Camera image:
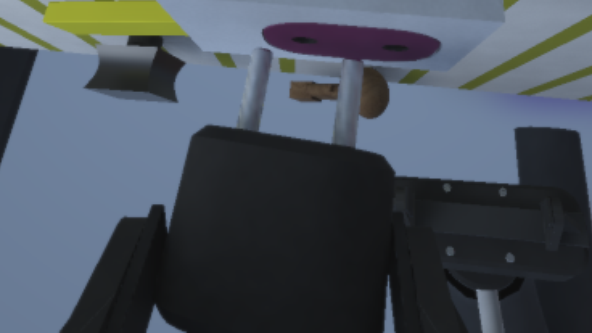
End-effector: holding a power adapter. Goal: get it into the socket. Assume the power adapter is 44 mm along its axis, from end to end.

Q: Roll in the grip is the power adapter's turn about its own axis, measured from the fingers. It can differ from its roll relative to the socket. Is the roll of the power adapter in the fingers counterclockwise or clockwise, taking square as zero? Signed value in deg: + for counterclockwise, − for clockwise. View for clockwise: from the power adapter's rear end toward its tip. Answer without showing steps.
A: 13
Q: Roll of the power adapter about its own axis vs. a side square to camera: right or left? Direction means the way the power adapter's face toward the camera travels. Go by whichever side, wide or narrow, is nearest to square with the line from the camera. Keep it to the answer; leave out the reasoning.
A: Left
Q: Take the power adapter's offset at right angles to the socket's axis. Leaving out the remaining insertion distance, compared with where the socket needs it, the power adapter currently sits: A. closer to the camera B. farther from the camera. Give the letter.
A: A
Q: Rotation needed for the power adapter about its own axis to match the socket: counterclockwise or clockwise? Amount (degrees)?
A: Clockwise, 13 degrees
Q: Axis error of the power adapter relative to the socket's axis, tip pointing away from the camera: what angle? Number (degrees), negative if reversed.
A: 0
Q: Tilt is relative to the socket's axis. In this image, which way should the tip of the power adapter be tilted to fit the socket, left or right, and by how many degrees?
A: Left, 4 degrees
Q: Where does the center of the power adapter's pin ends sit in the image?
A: (307, 54)
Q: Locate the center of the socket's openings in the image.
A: (349, 44)
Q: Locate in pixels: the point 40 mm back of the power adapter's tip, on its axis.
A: (268, 300)
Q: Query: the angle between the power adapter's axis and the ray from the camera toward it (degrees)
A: 79 degrees
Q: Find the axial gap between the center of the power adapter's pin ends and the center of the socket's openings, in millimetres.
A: 3.5 mm
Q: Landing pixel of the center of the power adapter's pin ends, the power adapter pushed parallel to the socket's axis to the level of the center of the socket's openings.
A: (308, 37)
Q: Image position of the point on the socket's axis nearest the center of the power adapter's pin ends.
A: (349, 61)
